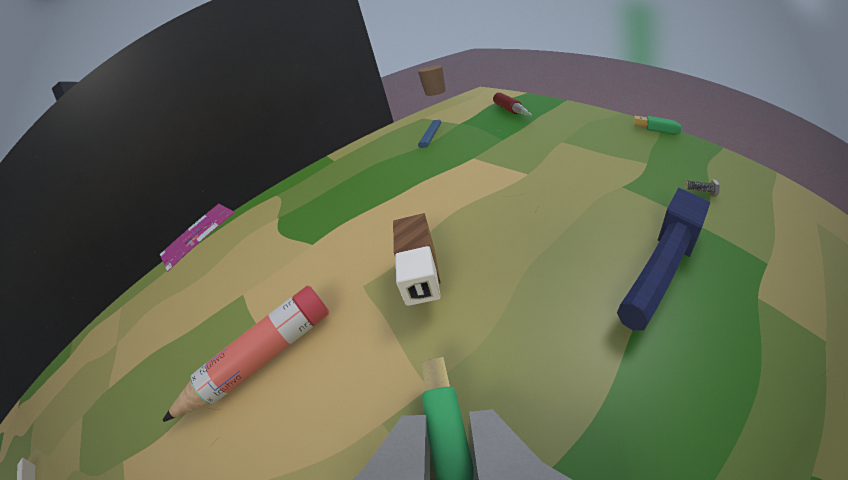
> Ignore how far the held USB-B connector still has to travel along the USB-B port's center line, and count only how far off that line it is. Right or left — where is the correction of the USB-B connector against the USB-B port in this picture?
Left
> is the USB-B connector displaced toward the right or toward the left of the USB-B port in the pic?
toward the right
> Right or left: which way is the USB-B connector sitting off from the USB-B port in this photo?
right
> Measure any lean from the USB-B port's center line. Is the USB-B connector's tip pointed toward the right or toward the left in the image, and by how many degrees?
Toward the left, 3.4°
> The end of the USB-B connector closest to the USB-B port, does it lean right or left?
It leans left.
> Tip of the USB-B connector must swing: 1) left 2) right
2
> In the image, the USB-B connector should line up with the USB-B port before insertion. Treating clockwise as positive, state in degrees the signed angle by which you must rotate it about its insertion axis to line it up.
-7.7°
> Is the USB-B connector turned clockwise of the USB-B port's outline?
Yes.
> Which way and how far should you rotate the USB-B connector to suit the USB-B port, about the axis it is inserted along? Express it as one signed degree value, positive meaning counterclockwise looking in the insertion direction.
+7.7°
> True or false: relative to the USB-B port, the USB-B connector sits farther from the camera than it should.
True
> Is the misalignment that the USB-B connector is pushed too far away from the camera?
Yes
